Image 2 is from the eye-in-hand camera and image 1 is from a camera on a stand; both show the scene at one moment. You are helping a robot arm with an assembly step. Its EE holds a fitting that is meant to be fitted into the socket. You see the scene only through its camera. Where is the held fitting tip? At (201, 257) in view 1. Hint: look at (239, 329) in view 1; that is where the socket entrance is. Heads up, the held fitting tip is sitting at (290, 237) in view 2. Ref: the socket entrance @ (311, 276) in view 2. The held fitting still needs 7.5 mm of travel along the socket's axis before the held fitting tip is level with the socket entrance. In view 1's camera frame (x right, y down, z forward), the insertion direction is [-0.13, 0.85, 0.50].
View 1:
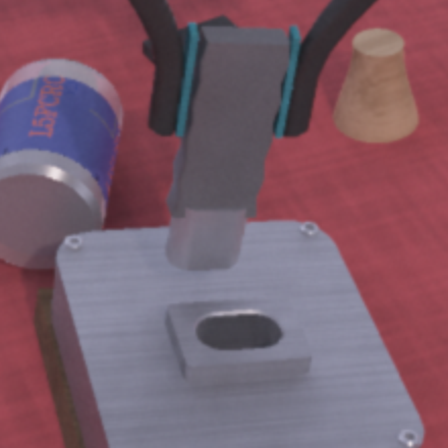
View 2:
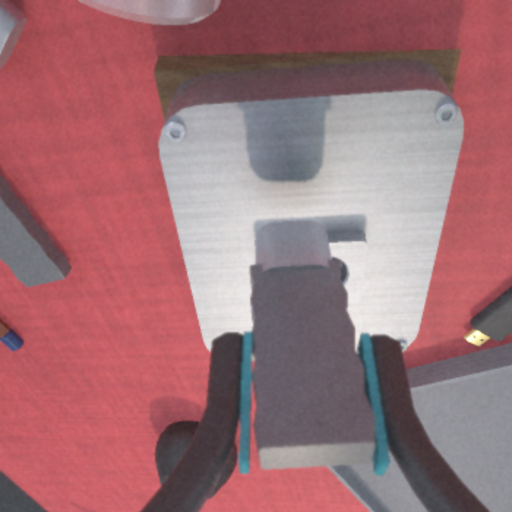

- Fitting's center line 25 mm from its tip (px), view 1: (217, 175)
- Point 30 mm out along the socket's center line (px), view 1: (255, 231)
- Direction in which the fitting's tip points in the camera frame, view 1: [-0.18, 0.85, 0.49]
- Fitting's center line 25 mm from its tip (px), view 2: (298, 302)
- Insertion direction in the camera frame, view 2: [0.01, -0.76, 0.65]
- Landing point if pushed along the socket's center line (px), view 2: (290, 221)
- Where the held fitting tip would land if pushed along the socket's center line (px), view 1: (197, 281)

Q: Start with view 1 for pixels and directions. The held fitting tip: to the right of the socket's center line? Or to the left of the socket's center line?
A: Left

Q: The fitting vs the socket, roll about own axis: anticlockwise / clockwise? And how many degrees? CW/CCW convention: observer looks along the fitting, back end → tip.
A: 1° clockwise

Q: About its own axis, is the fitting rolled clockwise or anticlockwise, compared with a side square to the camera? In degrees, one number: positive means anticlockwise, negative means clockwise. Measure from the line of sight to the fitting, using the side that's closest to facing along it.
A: +19

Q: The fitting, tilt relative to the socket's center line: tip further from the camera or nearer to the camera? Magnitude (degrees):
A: 1° nearer

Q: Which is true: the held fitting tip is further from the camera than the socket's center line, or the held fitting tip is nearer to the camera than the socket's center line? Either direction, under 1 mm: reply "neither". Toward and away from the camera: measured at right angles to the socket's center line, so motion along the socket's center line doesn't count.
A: Further

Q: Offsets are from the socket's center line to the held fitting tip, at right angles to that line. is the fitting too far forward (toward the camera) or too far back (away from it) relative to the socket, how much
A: too far back, 16 mm

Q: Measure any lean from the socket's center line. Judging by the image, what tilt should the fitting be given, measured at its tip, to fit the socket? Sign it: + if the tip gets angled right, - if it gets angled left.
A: 2°

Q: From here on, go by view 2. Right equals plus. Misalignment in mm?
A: -5 mm

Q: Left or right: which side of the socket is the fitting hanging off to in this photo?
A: left
